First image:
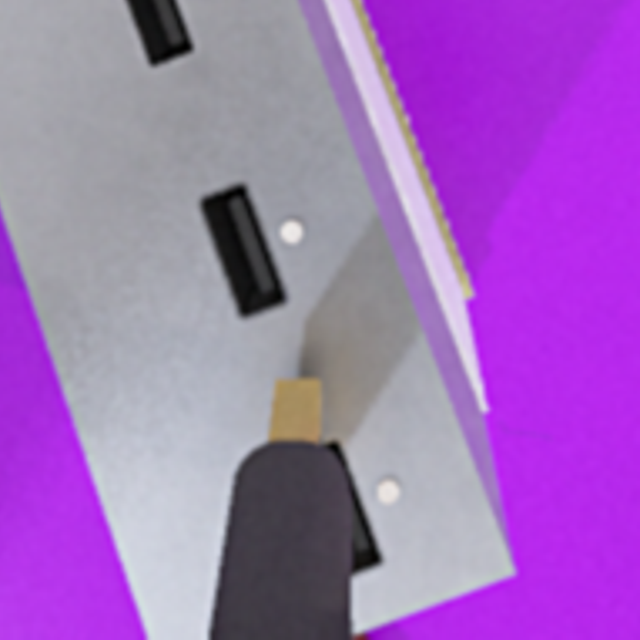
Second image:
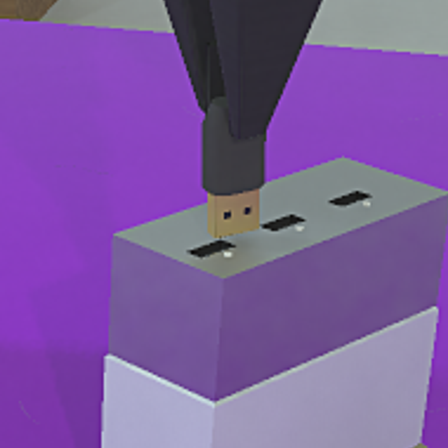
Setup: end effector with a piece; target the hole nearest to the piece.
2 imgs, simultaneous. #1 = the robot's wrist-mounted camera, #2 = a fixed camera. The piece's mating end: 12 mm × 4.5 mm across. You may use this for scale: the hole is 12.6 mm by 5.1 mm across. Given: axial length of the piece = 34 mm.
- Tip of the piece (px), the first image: (297, 438)
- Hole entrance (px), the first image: (337, 509)
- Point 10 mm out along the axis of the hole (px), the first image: (333, 574)
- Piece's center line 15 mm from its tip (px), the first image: (289, 548)
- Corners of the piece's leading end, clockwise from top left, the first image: (274, 377), (320, 377), (319, 499), (273, 498)
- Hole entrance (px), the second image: (211, 248)
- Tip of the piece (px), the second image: (233, 230)
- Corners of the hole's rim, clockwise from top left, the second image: (185, 252), (220, 239), (236, 245), (201, 258)
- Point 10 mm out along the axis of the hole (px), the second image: (213, 209)
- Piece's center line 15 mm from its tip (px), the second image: (233, 174)
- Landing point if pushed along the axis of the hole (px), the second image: (232, 239)
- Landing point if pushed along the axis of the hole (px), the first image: (299, 426)
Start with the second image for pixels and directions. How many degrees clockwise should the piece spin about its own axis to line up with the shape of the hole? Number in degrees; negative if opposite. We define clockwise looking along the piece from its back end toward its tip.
-22
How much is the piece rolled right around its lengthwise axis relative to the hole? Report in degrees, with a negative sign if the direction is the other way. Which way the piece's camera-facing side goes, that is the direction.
-22
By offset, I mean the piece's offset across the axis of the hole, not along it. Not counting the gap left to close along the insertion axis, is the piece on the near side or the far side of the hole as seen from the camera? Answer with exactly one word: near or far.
far
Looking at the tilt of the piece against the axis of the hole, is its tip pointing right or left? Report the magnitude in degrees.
4° right
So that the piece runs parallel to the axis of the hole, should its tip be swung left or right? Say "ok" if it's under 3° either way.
Left
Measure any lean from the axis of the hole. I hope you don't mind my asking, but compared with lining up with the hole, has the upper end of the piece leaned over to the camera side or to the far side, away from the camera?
Camera side
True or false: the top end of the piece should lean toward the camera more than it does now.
False
